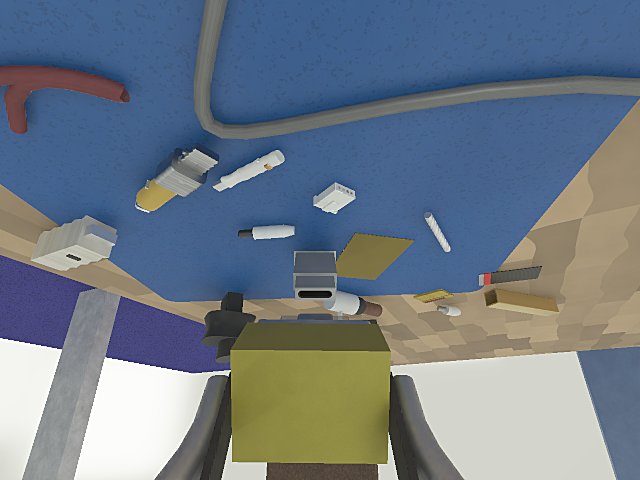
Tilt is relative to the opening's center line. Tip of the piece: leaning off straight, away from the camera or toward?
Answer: Away
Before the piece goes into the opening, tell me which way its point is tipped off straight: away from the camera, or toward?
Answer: Away
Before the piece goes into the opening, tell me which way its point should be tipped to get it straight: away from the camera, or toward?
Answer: Toward
